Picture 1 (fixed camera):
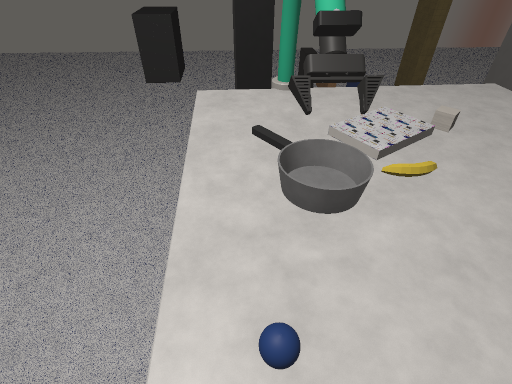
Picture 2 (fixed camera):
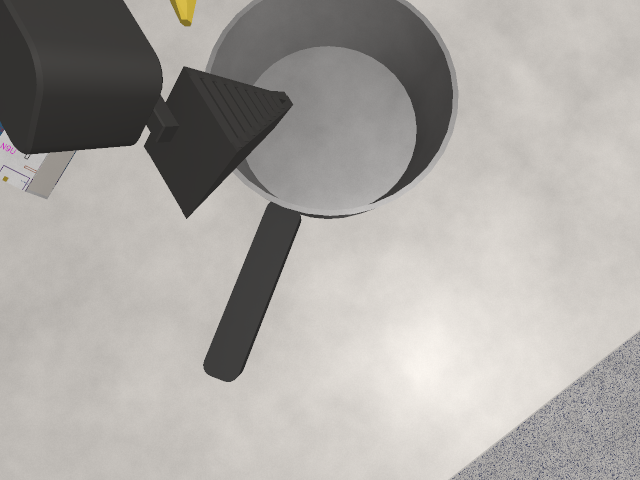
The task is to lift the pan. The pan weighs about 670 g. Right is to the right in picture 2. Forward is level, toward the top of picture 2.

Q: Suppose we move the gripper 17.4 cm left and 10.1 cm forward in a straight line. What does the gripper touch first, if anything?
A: Nothing
